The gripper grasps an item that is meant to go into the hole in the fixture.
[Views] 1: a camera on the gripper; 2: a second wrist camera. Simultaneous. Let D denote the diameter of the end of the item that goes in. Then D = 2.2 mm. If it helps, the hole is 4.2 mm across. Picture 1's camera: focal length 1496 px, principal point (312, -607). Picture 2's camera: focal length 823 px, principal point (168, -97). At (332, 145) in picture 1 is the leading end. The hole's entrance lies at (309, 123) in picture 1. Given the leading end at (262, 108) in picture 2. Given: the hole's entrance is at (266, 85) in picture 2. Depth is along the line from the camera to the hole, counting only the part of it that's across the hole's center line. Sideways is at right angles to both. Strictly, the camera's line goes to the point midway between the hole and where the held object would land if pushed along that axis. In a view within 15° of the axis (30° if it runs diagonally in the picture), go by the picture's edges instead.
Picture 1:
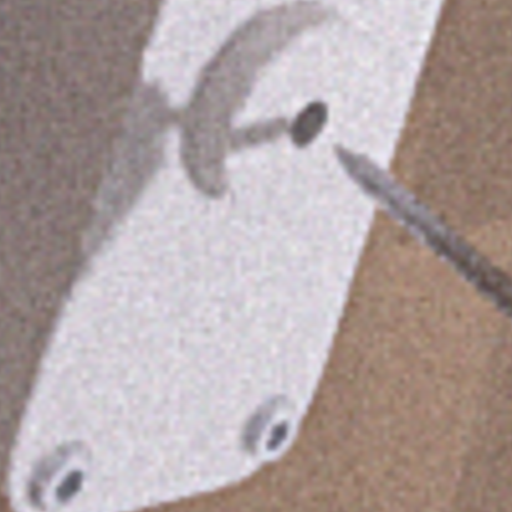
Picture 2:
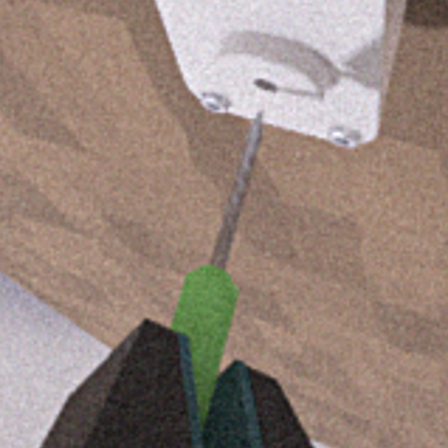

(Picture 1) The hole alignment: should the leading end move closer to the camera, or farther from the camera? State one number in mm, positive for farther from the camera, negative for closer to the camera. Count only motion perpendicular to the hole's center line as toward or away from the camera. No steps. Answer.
0.5
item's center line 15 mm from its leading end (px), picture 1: (458, 254)
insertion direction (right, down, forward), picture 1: [-0.63, -0.17, 0.76]
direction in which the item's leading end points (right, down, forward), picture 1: [-0.62, -0.16, 0.77]
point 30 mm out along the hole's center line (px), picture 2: (204, 288)
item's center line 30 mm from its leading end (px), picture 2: (202, 319)
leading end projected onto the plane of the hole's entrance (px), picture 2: (269, 86)
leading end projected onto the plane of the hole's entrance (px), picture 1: (305, 122)
